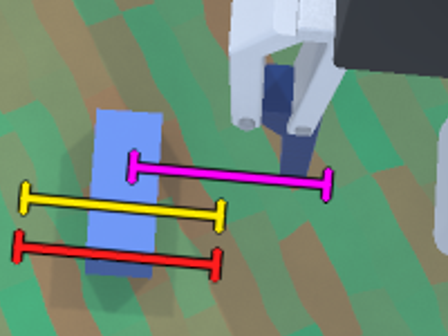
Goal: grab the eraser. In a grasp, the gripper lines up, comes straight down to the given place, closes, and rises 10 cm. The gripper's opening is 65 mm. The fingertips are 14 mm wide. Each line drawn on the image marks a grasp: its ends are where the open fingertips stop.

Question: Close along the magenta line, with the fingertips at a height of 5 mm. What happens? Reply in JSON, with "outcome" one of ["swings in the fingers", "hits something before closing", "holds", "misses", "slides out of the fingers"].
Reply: {"outcome": "hits something before closing"}
